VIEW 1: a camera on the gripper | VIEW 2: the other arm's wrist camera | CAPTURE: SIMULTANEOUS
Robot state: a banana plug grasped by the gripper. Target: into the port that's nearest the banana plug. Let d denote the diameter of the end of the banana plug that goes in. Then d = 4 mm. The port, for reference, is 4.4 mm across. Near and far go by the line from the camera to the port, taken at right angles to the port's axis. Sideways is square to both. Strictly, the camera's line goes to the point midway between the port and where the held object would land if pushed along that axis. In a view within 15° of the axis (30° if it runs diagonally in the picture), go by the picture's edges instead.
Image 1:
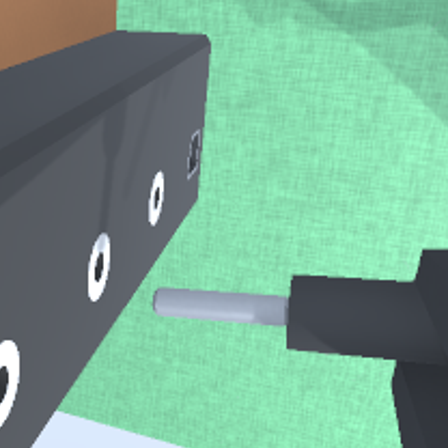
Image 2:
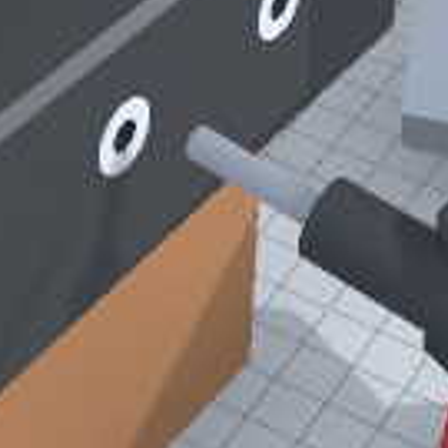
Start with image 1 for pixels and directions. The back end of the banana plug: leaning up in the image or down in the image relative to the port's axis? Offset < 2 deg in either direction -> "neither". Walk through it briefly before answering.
Tip at [154, 301]
30 mm back along its center line: [391, 319]
If it were straight, that would be at [388, 340]
The difference has a component of 20.8 px up in the image
At about 8.01 px/mm, that's 20.8 / 8.01 = 2.6 mm
Its back end leans asin(2.6 / 30) = 5° that way, so its tip points down in the image
Answer: up
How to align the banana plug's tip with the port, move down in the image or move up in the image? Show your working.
Tip at [154, 301], port at [99, 267]
Gap along the axis ≈ 8.7 mm
Pushed straight in, it lands at [95, 290]
Its miss has a component of 24.0 px down in the image
Scale that way ≈ 6.99 px/mm
Offset = 24.0 / 6.99 = 3.4 mm
Answer: up
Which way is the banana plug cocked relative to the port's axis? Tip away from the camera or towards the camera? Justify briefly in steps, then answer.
If it were straight, the banana plug would be seen about 79° from end-on
It's seen about 76° from end-on
Its back end leans 79 - 76 = 3° towards the camera, so its tip points away from the camera
Answer: away
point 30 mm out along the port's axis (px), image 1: [319, 302]
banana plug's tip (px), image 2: [192, 138]
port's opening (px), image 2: [124, 136]
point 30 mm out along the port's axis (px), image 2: [342, 246]
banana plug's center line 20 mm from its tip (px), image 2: [338, 226]
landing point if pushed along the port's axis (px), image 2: [131, 108]
